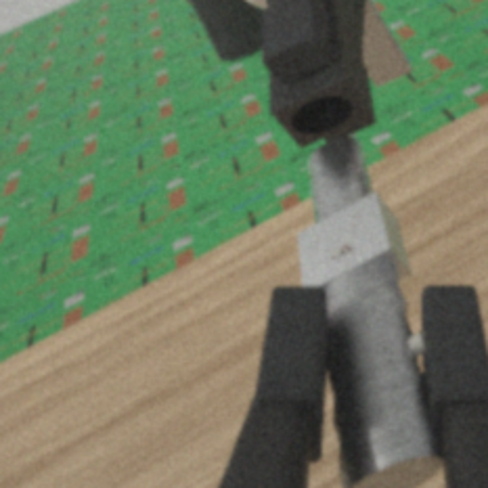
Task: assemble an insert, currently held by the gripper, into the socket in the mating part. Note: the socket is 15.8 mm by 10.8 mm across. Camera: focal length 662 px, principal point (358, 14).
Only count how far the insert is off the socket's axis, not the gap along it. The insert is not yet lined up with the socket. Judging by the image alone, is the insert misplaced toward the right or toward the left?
Toward the right
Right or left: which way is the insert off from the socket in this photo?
It's off to the right.
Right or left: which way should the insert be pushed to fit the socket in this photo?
It should be pushed to the left.
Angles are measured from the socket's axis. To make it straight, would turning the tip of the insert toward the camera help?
Yes
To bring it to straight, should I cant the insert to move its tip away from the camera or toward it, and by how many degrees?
Tip toward the camera, 7°
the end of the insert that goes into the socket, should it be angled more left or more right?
right
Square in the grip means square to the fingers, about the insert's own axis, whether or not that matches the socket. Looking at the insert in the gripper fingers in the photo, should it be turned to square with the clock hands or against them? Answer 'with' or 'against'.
with
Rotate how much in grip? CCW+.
-29°
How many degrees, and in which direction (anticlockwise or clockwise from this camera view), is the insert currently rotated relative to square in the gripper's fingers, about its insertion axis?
29°, anticlockwise
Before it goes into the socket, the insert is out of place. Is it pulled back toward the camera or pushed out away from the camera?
Pushed out
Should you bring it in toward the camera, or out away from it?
In toward the camera
